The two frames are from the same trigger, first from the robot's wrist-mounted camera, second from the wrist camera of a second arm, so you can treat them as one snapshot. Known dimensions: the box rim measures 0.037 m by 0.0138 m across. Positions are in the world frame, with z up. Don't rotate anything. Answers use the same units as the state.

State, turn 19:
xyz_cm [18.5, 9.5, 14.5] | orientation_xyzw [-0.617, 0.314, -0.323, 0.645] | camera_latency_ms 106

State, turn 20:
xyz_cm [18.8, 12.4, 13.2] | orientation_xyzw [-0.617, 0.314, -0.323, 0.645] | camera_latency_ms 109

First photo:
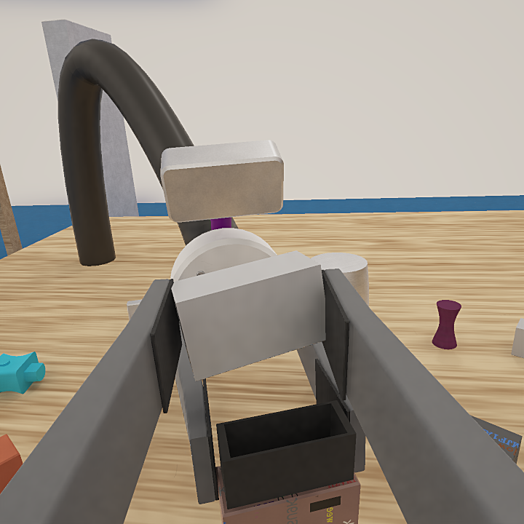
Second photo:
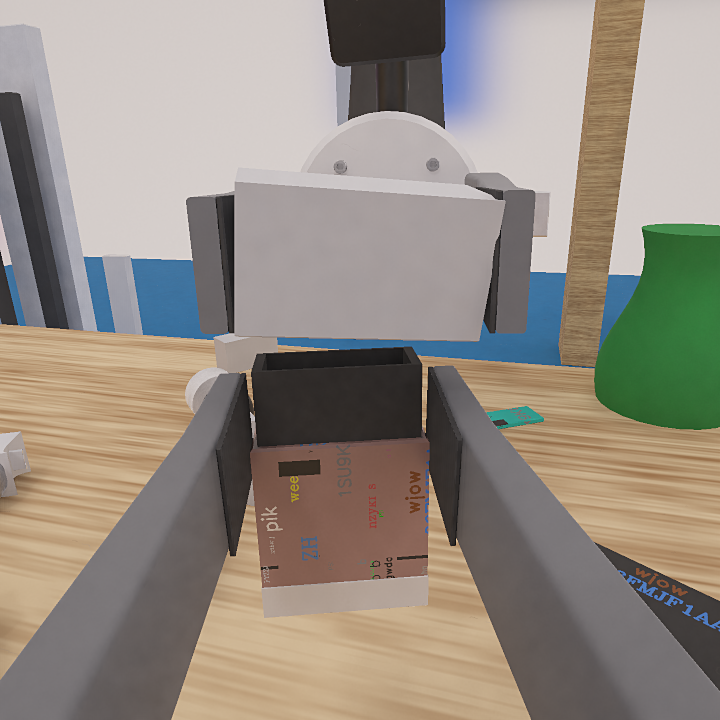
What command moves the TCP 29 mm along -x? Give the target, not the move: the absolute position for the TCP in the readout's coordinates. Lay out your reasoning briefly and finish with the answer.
Now at [18.8, 12.4, 13.2]
Move by [-2.9, 0.0, 0.0]
x: 18.8 - 2.9 = 15.9
y: 12.4 + 0.0 = 12.4
z: 13.2 + 0.0 = 13.2
Answer: [15.9, 12.4, 13.2]
